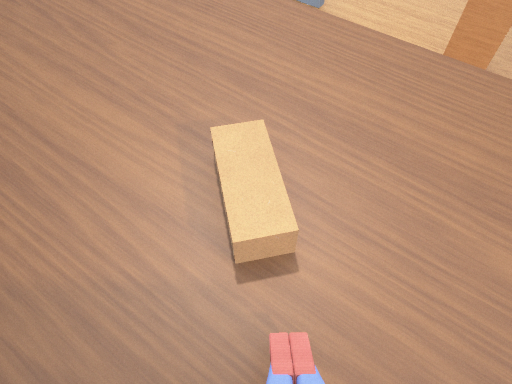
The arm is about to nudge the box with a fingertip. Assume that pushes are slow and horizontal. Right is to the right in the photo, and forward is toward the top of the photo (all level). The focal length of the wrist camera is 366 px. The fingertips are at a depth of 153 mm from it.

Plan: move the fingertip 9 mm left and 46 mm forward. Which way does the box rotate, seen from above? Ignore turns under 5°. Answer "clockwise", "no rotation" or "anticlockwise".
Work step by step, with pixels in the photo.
The push goes from (288, 339) to (264, 241).
In the photo, it goes mostly up.
The center of mass is at (250, 186).
The push's line passes through the center of mass.
Pushing up, through the center of mass, slides it with almost no turn.
Answer: no rotation

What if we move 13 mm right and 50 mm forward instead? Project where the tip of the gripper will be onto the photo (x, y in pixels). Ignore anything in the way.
(310, 233)

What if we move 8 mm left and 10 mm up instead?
(269, 333)

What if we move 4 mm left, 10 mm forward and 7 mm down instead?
(277, 318)
